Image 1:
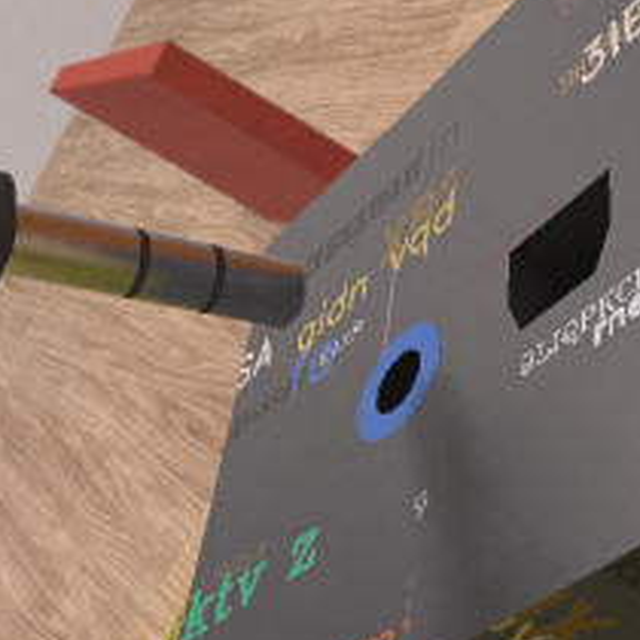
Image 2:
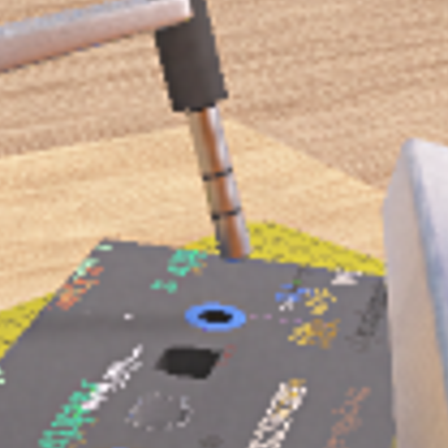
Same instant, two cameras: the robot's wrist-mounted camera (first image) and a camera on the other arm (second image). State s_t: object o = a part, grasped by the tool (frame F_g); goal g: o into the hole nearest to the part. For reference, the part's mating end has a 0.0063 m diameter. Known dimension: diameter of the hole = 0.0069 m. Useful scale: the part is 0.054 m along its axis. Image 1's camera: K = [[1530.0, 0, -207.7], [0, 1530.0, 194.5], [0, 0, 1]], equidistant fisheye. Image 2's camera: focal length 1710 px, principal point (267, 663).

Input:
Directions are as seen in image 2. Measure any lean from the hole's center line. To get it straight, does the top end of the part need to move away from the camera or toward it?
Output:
Toward
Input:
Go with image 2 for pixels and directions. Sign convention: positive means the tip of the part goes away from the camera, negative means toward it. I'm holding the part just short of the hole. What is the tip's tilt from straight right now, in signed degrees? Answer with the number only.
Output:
-9
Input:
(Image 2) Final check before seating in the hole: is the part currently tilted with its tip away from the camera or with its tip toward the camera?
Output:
It is tilted with its tip 9° toward the camera.
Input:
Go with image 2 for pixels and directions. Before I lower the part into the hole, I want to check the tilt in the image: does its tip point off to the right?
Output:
Yes
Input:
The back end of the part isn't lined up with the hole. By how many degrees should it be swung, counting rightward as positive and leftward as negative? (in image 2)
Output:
+16°
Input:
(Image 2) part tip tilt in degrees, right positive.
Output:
16
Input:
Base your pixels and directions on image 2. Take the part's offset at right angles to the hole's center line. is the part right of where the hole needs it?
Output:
yes
